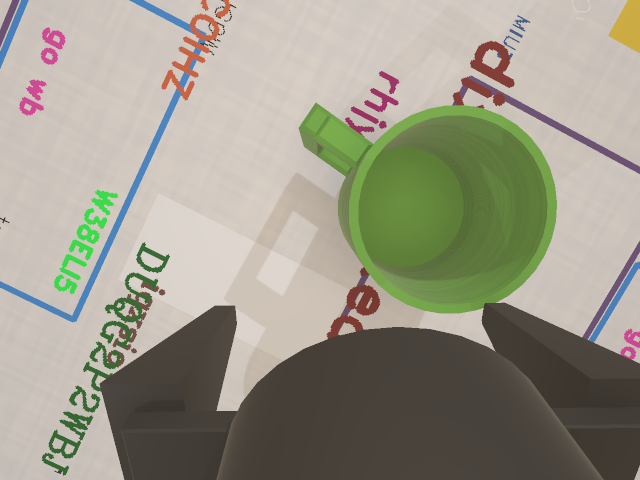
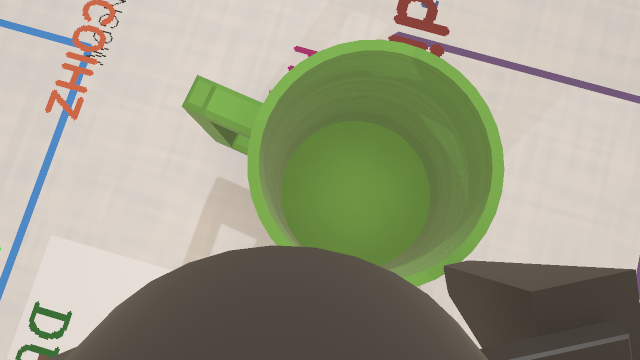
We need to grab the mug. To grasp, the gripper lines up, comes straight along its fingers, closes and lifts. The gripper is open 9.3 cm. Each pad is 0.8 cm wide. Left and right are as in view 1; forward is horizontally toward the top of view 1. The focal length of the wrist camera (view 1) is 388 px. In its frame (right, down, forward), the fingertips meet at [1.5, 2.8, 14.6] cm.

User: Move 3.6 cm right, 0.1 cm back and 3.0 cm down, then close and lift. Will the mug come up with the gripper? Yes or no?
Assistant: No

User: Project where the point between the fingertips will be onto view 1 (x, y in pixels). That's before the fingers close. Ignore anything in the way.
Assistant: [431, 297]
